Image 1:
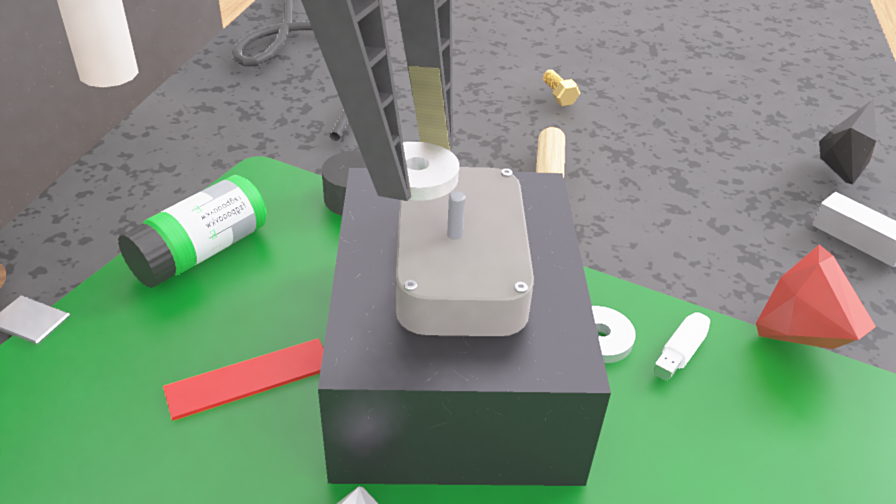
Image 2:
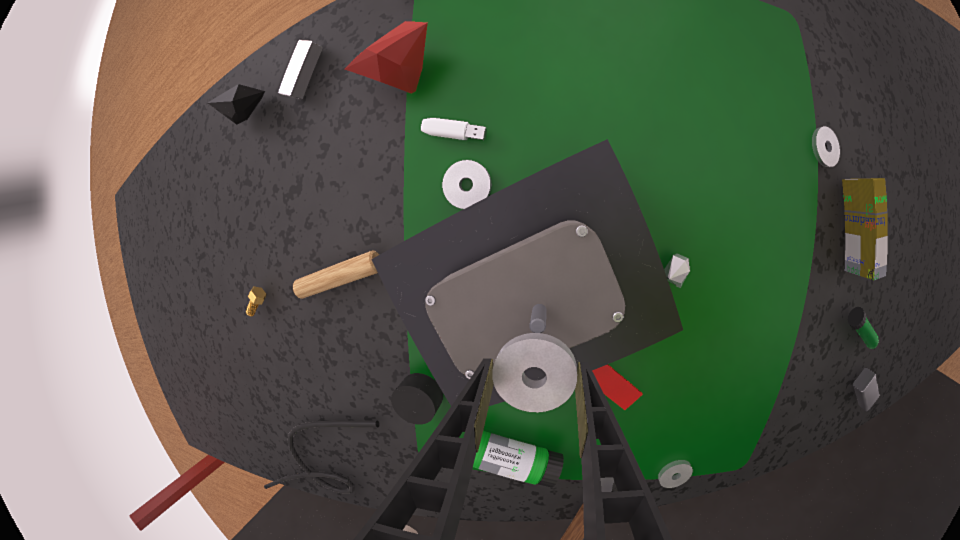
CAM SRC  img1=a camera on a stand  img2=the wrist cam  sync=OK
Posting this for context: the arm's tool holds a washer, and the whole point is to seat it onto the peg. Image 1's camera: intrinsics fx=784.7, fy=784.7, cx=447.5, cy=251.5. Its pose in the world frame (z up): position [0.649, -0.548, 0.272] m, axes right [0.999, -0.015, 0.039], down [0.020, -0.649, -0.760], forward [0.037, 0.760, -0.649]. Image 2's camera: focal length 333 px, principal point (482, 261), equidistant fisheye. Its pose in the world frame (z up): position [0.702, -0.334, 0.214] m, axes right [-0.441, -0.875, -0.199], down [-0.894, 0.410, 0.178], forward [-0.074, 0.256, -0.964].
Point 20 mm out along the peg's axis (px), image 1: (459, 150)
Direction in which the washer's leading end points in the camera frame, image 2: [0.23, -0.18, 0.96]
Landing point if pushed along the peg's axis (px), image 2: (536, 366)
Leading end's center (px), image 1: (416, 177)
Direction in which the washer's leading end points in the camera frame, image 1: [-0.05, 0.78, 0.63]
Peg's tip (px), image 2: (537, 326)
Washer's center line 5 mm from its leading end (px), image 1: (417, 166)
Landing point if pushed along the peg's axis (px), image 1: (416, 182)

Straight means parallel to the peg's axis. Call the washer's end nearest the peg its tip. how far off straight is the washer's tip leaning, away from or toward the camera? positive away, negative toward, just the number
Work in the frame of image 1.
-1.6°

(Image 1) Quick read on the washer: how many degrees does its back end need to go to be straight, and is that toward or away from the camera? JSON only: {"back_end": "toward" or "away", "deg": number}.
{"back_end": "toward", "deg": 1.6}
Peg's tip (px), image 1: (457, 195)
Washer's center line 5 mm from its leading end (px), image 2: (534, 376)

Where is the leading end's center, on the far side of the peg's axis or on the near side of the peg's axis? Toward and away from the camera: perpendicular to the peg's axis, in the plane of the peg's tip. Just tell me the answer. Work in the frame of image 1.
Far side

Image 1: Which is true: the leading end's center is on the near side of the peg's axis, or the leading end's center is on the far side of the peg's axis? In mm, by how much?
6.9 mm to the far side
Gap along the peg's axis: 2.7 mm
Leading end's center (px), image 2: (535, 370)
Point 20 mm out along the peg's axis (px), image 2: (534, 349)
